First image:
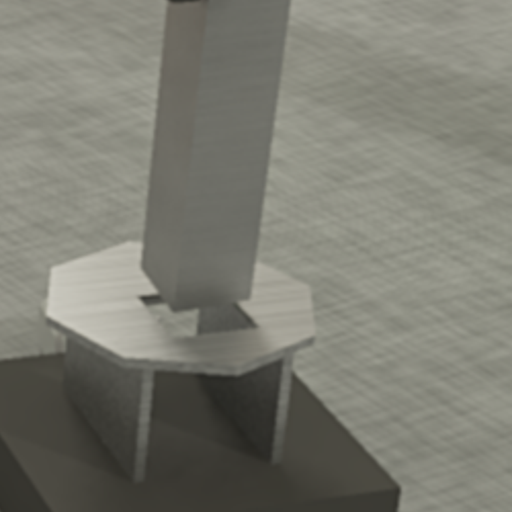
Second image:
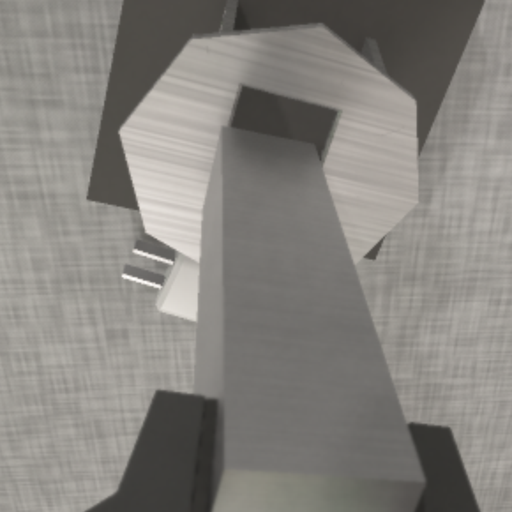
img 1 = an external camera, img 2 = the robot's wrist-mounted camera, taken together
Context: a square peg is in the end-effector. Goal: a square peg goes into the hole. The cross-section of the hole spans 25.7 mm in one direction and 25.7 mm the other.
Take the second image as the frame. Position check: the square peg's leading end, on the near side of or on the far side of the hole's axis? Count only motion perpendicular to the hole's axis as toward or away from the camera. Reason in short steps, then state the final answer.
The second image: leading end at (258, 177), hole at (277, 142)
The first image: leading end at (194, 284), hole at (197, 311)
Let g be the gap along the axis, d the offset away from the second image's camera, and s the offset to the right in the second image
s ≈ -4.9 mm
In the second image it looks 9.3 mm out along the axis: 0.47 g + 0.88 d + 0.02 s = 9.3
In the first image it looks 7.9 mm out along the axis: 0.9 g + 0.34 d - 0.28 s = 7.9
Solving: g = 4.0 mm, d = 8.5 mm
So: far side

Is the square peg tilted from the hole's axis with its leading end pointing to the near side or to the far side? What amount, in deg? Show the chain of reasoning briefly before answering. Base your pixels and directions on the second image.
Leading end at (258, 177)
50 mm back along its center line: (270, 279)
If it were straight, that would be at (251, 303)
The difference has a component of 22.3 px to the near side
At about 3.85 px/mm, that's 22.3 / 3.85 = 5.8 mm
Its rear end leans asin(5.8 / 50) = 7° that way, so its leading end points to the far side
So: far side, 7 deg

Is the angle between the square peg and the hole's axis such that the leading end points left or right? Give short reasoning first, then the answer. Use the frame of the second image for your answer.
Leading end at (258, 177)
50 mm back along its center line: (270, 279)
If it were straight, that would be at (251, 303)
The difference has a component of 18.1 px right
At about 5.0 px/mm, that's 18.1 / 5.0 = 3.6 mm
Its rear end leans asin(3.6 / 50) = 4° that way, so its leading end points left
So: left
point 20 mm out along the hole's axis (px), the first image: (203, 248)
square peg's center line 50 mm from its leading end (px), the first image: (212, 135)
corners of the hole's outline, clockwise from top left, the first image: (140, 297), (220, 288), (256, 326), (173, 336)
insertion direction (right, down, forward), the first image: [-0.05, 0.88, 0.48]
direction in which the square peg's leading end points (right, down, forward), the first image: [-0.05, 0.80, 0.60]
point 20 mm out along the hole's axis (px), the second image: (277, 181)
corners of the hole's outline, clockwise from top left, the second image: (242, 86), (338, 112), (310, 192), (218, 171)
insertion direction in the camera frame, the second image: [-0.11, -0.49, 0.86]
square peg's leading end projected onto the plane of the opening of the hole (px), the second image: (258, 169)
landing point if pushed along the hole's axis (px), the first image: (193, 296)
